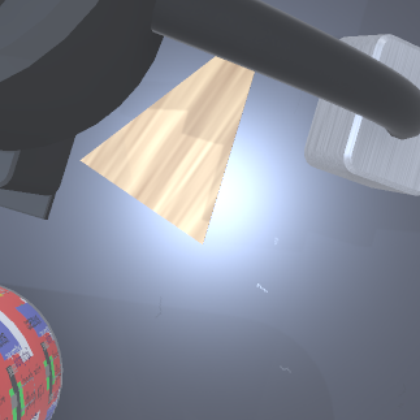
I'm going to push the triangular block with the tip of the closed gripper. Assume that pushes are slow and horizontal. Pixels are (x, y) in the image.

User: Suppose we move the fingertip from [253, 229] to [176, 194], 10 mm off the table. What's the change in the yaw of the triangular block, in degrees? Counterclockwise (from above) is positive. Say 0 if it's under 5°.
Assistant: -23

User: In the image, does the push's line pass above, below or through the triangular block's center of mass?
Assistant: Below it

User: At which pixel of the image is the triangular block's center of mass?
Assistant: [186, 143]

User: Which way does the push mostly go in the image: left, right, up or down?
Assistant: left
